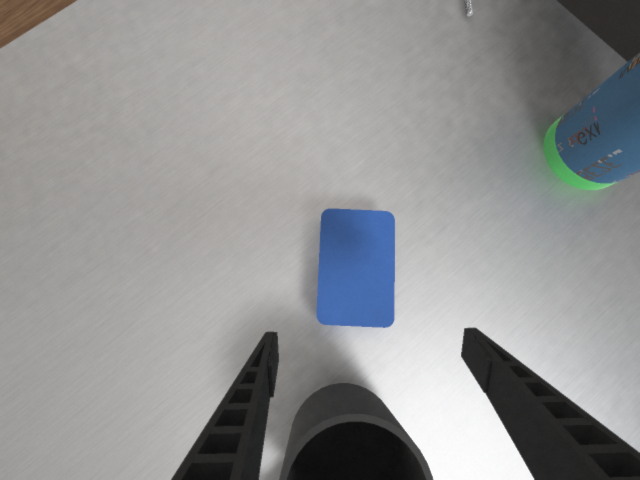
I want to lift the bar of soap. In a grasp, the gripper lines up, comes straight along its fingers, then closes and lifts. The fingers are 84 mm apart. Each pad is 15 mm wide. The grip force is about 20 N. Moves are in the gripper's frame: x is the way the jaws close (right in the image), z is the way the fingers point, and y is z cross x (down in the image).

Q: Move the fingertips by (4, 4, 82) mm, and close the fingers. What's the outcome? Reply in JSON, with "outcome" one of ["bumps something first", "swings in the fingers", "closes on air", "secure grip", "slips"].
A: {"outcome": "closes on air"}
